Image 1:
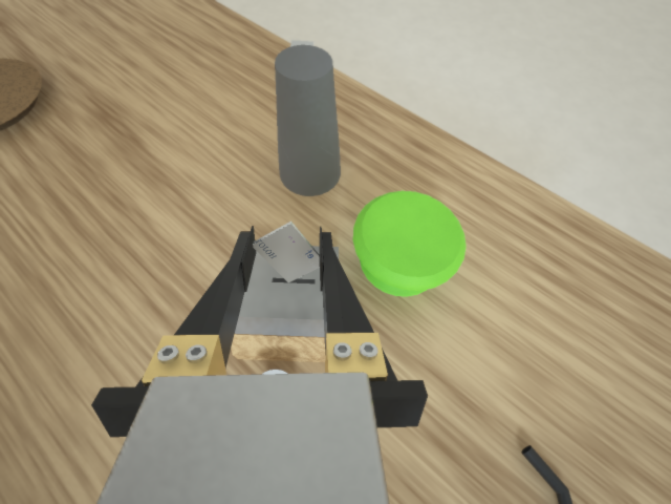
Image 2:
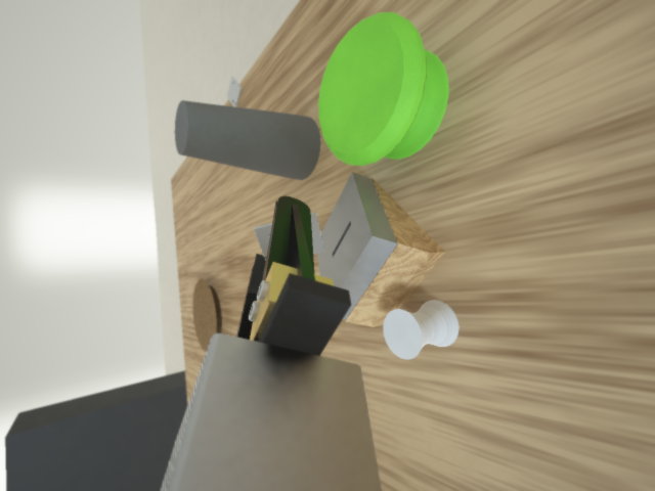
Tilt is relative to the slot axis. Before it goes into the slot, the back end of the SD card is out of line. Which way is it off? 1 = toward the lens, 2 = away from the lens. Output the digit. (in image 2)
2
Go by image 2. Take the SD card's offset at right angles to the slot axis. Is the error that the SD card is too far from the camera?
No
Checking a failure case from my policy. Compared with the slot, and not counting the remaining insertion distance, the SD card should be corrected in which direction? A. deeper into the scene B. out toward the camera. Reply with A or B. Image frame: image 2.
A
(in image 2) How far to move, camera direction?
16.0 mm away from the camera.
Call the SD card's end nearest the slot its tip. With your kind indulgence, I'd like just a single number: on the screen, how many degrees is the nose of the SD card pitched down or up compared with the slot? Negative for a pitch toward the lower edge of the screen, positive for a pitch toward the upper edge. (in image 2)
+30°
